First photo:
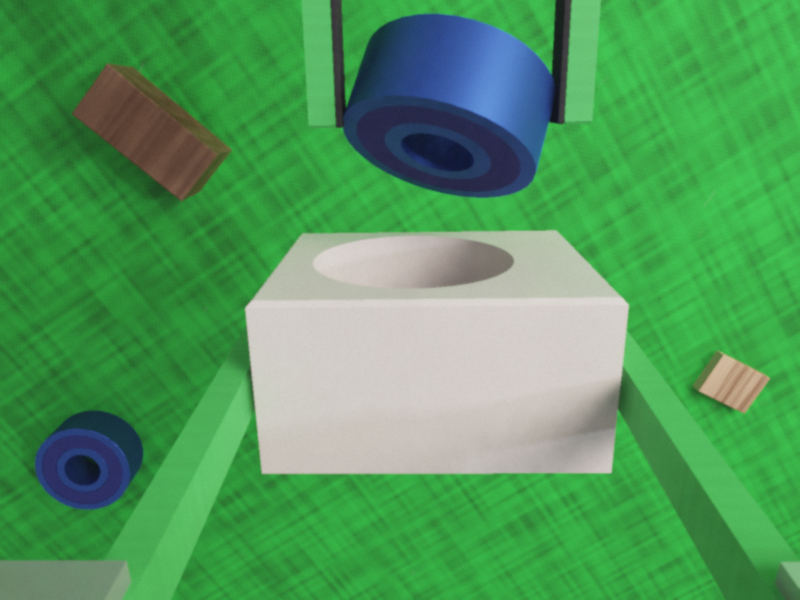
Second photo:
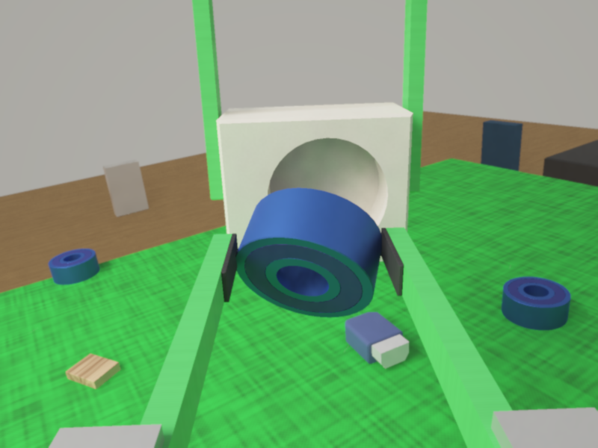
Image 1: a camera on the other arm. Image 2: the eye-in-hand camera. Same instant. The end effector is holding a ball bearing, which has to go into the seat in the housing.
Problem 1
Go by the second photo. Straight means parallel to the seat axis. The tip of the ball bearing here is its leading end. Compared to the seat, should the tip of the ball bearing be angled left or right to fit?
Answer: Left.

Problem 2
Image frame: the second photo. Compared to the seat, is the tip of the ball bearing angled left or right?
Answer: Right.

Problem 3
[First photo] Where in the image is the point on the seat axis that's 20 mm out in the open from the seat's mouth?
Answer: x=412, y=171

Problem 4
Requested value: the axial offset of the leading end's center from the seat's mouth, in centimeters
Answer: 2.34 cm

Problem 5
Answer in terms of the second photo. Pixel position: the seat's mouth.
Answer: x=327, y=198

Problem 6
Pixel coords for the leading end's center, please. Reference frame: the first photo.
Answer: x=437, y=153

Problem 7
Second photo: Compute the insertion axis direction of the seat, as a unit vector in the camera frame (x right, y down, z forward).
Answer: [-0.02, -0.35, 0.94]

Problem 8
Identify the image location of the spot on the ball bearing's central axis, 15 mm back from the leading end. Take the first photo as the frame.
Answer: x=454, y=96

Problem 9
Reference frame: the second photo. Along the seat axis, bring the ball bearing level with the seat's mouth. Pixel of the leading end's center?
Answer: x=313, y=212

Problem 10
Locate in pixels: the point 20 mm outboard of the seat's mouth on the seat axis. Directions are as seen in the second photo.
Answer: x=331, y=215

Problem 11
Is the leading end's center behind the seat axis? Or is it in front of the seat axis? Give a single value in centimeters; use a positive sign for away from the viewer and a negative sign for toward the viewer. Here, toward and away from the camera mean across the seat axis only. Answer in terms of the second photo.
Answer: +0.47

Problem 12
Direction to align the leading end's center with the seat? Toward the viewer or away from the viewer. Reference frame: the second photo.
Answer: toward

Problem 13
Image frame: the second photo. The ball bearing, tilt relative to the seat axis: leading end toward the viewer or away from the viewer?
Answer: toward

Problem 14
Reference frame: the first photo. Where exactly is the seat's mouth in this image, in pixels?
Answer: x=413, y=258

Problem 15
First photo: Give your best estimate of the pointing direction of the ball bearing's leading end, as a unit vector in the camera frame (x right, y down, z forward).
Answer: [-0.27, 0.94, -0.20]

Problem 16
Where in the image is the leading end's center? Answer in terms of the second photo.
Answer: x=316, y=234

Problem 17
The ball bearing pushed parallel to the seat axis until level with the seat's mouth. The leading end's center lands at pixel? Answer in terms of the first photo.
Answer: x=437, y=252

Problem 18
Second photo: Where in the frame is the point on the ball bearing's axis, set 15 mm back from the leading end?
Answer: x=305, y=270

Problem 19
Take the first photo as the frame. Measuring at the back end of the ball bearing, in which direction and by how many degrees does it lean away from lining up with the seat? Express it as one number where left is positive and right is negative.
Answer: -16°

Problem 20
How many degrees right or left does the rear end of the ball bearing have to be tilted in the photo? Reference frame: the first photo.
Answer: 16° left.
